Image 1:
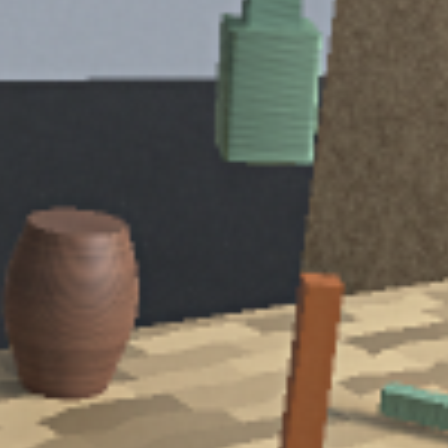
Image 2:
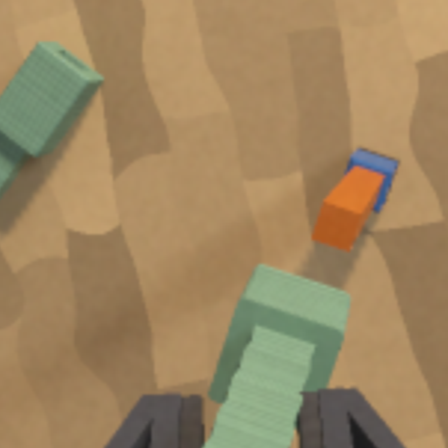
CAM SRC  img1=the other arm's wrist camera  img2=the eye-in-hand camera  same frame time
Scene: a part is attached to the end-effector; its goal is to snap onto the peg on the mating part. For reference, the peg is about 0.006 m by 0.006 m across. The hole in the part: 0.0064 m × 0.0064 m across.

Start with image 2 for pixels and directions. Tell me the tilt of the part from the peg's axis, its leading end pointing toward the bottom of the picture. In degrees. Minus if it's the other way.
-4

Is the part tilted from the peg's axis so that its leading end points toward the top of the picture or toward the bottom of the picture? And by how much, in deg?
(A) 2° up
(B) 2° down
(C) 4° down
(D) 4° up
D

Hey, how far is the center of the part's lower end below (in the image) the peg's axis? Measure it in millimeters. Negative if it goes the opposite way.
11.0

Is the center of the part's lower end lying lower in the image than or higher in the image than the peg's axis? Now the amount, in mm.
11.0 mm lower

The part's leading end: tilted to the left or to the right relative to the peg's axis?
Left
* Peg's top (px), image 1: [322, 279]
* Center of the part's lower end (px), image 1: [262, 151]
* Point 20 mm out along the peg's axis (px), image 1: [337, 157]
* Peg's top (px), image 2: [336, 226]
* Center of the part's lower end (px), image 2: [289, 324]
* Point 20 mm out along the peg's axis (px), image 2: [323, 245]
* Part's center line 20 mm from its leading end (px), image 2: [275, 366]
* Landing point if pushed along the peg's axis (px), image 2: [305, 299]
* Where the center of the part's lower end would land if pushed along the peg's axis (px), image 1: [248, 273]

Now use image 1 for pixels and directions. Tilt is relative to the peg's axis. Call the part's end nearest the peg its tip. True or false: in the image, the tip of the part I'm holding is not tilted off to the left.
True

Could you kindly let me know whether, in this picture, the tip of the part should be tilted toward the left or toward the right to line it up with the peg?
The tip should be tilted toward the left.

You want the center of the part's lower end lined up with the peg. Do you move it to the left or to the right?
Right

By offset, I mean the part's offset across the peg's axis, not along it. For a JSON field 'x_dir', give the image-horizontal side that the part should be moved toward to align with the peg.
right
